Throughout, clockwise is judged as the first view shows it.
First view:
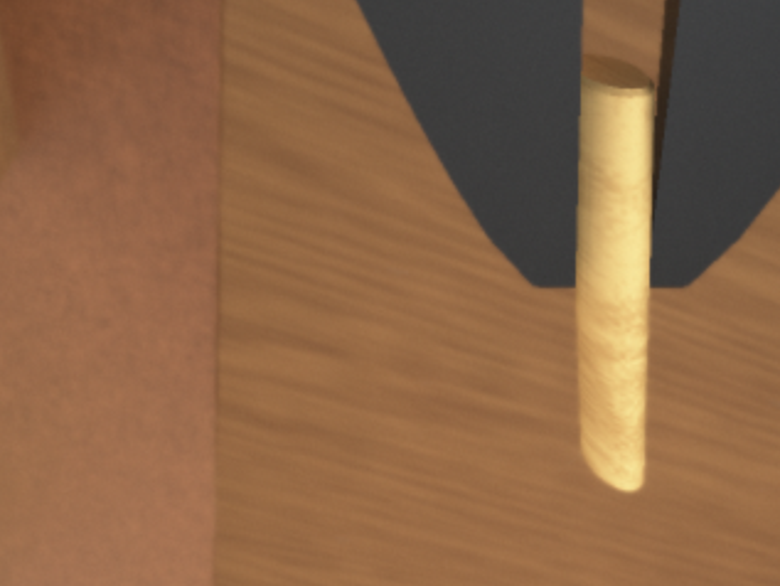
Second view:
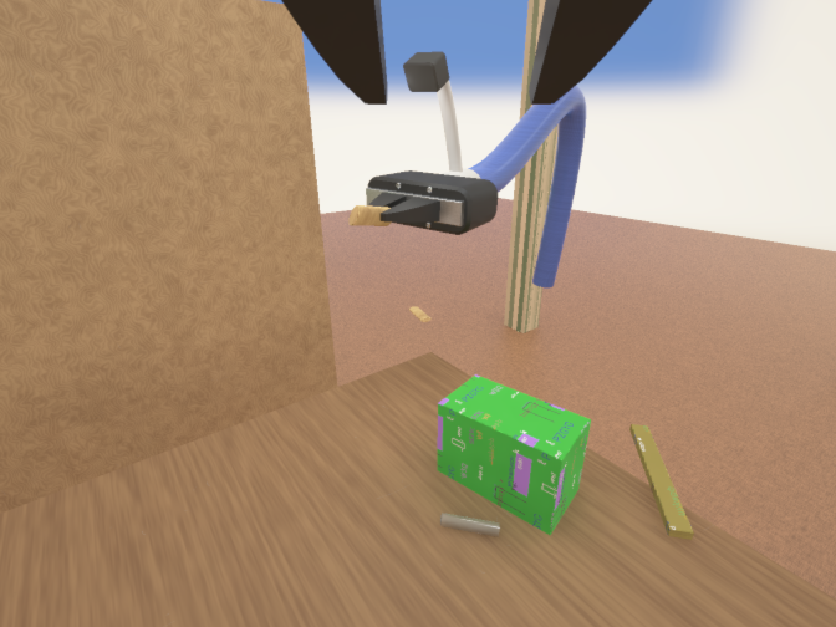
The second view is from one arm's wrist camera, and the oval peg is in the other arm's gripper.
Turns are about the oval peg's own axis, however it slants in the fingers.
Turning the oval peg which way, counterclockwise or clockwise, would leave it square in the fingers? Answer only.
Clockwise
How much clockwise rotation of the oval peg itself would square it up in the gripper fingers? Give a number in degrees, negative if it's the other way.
21
